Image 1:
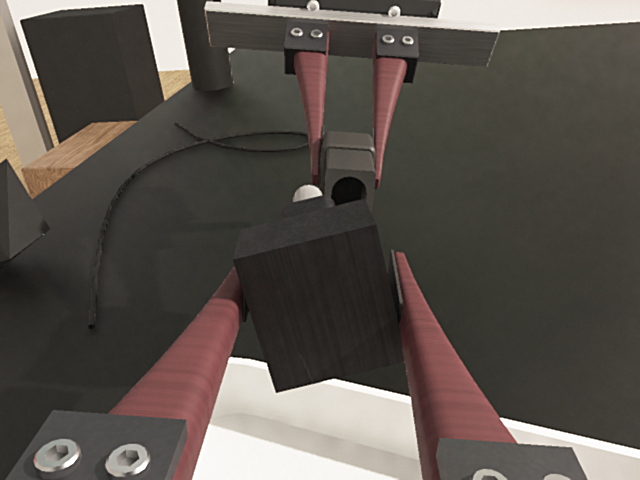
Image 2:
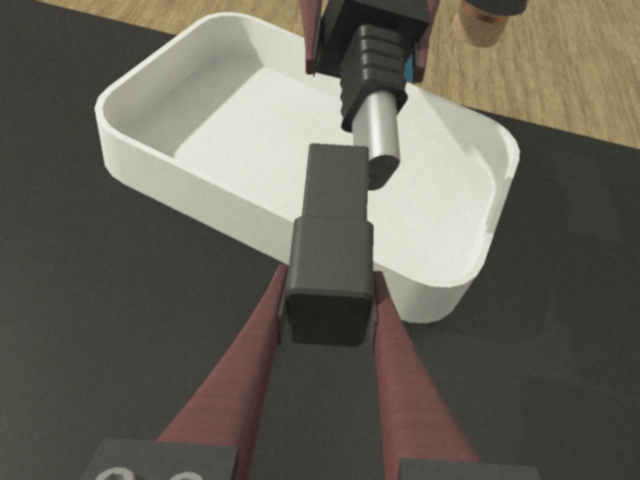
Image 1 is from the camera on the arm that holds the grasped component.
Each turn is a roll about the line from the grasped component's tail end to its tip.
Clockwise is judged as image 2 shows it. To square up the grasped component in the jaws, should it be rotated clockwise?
No
